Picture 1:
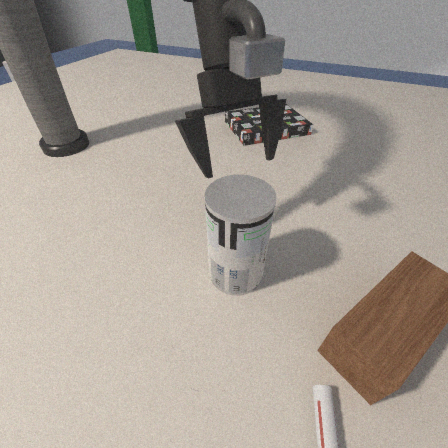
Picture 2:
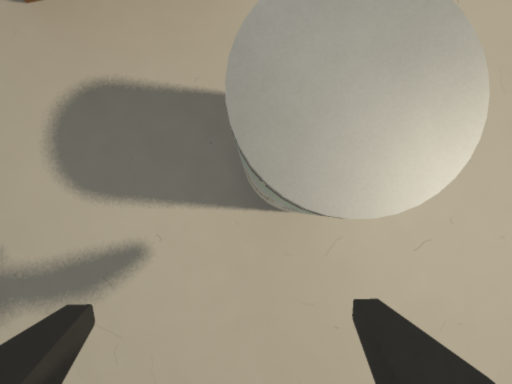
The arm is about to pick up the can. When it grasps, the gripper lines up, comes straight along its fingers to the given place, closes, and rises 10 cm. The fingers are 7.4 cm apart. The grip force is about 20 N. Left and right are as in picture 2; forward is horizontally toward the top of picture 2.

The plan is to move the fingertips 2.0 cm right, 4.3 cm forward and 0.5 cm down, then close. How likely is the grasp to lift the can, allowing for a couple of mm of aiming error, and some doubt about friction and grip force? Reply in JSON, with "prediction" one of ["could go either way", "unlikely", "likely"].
{"prediction": "unlikely"}

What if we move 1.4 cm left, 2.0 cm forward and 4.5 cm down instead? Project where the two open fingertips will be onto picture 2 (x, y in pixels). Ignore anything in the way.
(111, 231) and (290, 227)

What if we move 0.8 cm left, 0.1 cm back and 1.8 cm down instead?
(95, 300) and (315, 296)

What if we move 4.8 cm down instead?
(145, 279) and (321, 275)

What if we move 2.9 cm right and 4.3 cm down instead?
(214, 281) and (395, 277)
